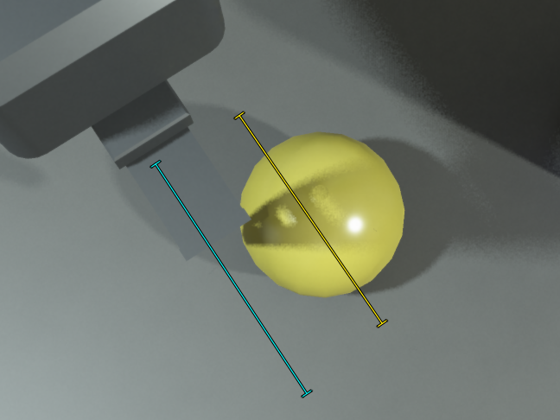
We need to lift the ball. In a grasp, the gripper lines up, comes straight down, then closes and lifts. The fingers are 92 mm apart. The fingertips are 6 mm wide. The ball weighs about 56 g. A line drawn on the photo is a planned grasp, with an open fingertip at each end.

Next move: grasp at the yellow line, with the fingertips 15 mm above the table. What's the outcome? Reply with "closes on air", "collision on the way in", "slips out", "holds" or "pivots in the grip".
holds
